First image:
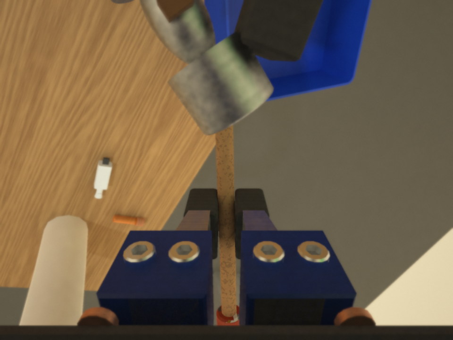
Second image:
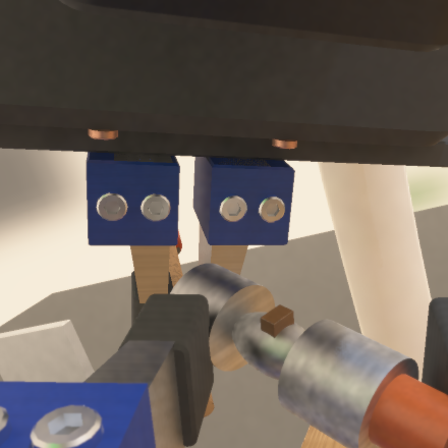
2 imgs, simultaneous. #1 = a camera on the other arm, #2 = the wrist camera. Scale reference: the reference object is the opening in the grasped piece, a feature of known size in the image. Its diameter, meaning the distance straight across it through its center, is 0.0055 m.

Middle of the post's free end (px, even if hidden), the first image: [223, 121]
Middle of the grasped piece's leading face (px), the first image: [238, 111]
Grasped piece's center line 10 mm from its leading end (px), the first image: [205, 60]
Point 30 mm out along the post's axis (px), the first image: [220, 0]
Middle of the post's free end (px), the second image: [201, 408]
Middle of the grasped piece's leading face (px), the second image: [198, 303]
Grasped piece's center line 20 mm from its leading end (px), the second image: [287, 352]
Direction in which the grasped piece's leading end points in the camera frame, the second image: [-0.76, -0.31, 0.56]
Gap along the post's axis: 4 mm
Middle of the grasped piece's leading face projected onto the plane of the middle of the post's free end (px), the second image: [194, 290]
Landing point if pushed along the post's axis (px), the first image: [238, 133]
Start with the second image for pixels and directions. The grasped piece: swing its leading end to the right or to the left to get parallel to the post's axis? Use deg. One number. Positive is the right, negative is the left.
33
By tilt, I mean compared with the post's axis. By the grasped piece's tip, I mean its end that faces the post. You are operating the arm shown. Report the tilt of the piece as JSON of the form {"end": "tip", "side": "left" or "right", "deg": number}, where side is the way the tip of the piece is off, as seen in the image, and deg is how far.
{"end": "tip", "side": "left", "deg": 33}
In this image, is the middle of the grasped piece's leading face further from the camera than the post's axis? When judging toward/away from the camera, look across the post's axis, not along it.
No
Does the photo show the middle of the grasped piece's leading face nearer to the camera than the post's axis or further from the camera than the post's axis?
Nearer
